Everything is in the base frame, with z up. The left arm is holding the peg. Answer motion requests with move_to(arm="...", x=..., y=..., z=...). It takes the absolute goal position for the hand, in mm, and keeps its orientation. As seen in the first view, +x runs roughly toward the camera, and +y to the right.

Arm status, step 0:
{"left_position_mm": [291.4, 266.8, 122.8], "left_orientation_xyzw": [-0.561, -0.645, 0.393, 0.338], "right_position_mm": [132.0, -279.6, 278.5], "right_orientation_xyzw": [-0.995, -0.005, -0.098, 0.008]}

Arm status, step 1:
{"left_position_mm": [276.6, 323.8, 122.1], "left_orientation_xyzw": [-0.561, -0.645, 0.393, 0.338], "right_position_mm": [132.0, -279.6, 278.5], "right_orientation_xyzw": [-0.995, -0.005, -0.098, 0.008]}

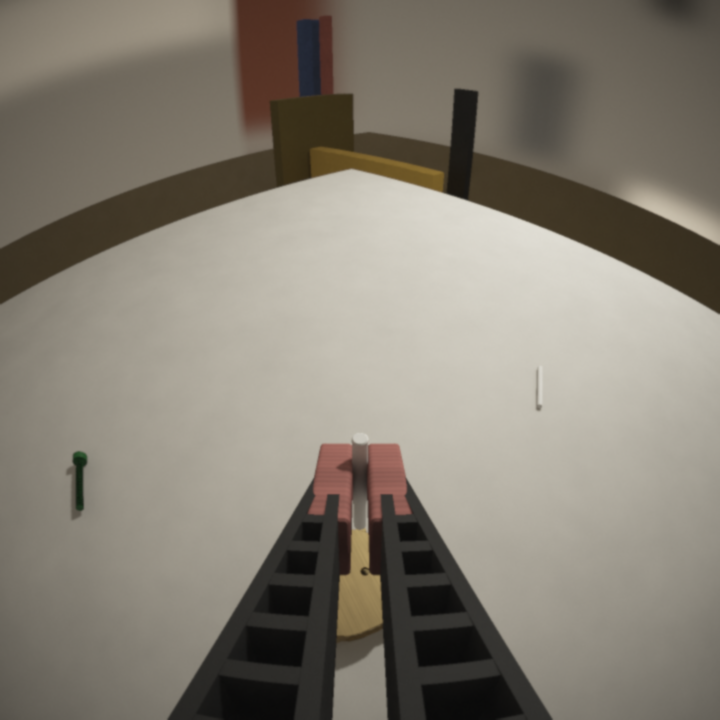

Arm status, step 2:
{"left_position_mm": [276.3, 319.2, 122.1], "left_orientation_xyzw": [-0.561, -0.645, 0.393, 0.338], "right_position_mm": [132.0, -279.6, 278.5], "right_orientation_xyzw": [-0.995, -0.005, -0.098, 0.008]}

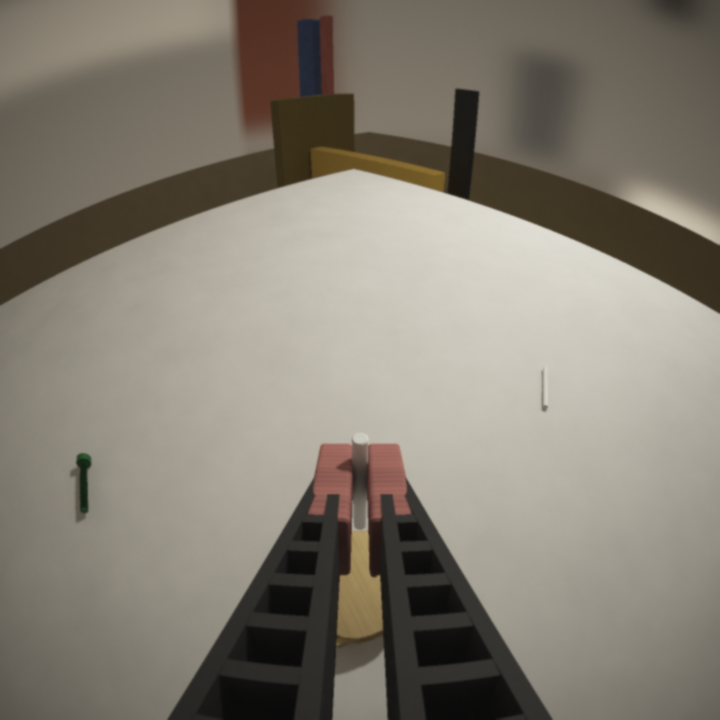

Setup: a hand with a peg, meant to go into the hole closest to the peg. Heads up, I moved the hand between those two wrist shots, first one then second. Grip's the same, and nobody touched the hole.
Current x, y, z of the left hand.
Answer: [276.3, 319.2, 122.1]
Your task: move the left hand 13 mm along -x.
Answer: move_to(arm="left", x=263.3, y=319.2, z=122.1)
